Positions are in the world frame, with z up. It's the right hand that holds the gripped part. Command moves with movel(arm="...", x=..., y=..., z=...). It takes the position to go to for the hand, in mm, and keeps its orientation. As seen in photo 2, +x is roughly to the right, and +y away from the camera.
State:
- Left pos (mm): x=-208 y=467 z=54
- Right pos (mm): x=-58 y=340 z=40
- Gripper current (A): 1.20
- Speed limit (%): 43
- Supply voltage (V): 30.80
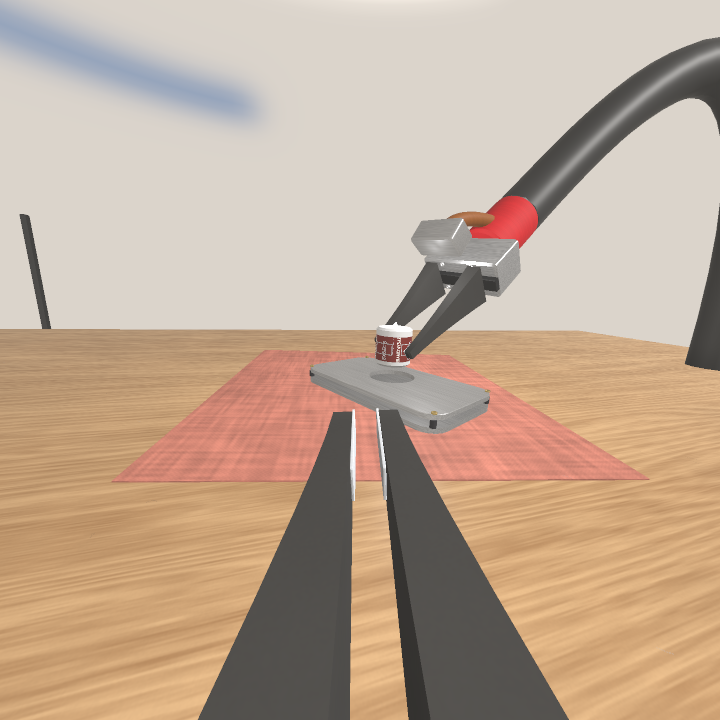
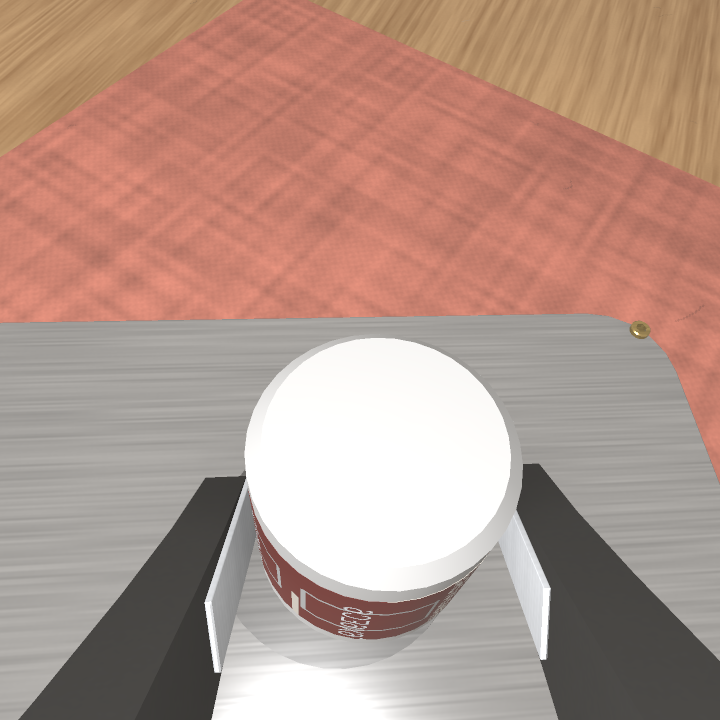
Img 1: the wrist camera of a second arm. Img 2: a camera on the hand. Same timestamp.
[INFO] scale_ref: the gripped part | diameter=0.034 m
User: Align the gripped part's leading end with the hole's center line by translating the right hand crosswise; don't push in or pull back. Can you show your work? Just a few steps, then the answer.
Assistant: Now at x=-58 y=340 z=40
Move by x=-4 y=3 z=0
x: -58 - 4 = -62
y: 340 + 3 = 343
z: 40 + 0 = 40
So: movel(arm="right", x=-62, y=343, z=40)

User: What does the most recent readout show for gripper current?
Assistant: 1.20 A

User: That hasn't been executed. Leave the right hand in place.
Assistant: movel(arm="right", x=-58, y=340, z=40)
